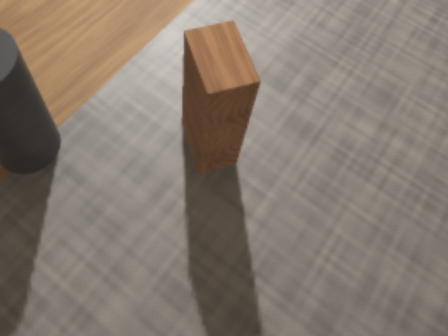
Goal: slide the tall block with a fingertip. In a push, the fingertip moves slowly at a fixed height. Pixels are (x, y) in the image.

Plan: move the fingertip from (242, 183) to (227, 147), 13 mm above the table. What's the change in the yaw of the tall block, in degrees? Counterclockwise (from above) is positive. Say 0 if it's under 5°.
20
